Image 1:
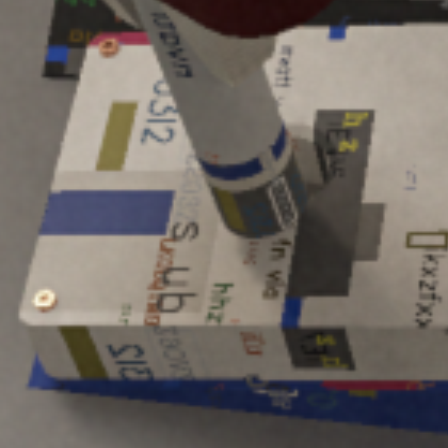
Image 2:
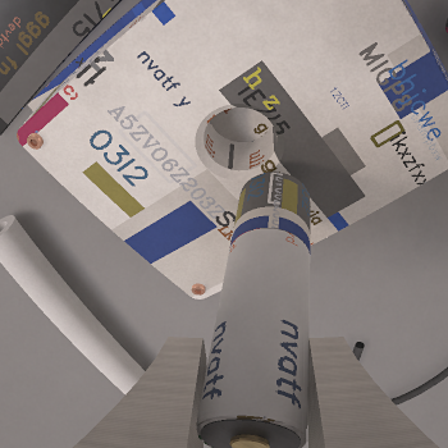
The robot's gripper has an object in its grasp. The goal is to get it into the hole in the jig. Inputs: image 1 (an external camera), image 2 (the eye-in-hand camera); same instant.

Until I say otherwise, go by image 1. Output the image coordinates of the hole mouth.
(283, 164)
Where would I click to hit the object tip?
(264, 205)
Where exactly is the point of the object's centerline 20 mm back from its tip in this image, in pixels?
(238, 135)
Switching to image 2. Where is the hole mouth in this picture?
(239, 144)
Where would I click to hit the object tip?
(274, 200)
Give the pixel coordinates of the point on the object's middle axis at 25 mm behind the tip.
(268, 270)
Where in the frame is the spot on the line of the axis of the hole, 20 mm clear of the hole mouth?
(237, 191)
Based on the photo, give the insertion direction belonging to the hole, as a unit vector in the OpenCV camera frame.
[0.00, -0.51, 0.86]
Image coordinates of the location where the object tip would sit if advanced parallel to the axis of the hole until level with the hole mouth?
(274, 186)
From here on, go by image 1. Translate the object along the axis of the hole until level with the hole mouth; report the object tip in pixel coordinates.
(270, 224)
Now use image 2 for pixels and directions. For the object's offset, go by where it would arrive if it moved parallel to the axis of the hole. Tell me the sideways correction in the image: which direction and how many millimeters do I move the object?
Left, 8.9 mm
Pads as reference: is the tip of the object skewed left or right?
Right
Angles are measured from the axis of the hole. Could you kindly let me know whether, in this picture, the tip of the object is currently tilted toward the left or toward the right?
The tip is tilted toward the right.
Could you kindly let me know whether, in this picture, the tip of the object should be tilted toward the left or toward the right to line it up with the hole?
The tip should be tilted toward the left.
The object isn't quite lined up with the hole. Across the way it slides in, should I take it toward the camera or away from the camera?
toward
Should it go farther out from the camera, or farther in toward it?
Farther in toward the camera, 13.3 mm.
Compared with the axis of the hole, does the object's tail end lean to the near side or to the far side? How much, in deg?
0 degrees
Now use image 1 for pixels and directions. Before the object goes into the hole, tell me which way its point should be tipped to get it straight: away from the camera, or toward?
Away
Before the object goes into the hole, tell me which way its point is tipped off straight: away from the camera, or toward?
Toward
